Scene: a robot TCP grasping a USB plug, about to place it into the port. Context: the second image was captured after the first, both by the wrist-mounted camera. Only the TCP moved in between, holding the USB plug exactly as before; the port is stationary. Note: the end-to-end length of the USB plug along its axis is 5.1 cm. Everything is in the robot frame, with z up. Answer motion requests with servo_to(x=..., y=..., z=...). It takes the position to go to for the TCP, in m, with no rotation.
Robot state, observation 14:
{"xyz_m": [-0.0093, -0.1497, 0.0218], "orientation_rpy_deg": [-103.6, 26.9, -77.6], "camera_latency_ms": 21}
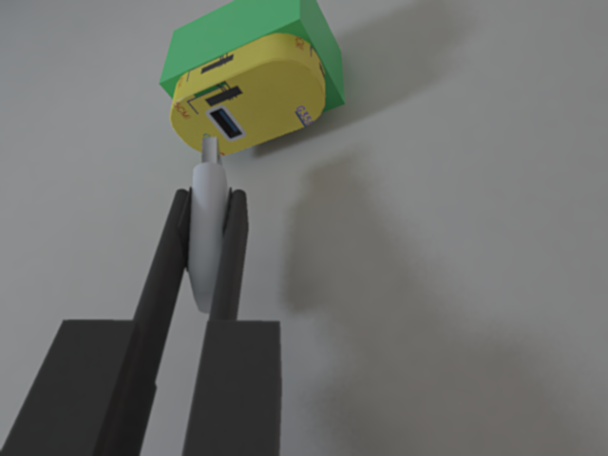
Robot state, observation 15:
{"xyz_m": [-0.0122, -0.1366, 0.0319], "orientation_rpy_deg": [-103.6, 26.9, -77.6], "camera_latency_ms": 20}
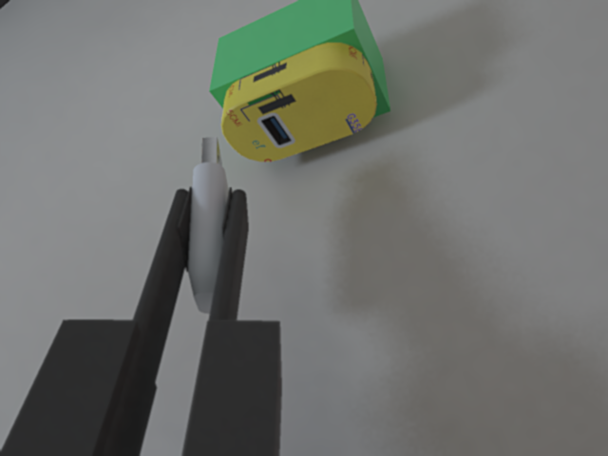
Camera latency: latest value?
20 ms
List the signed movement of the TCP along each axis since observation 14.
[-0.0029, 0.0131, 0.0101]
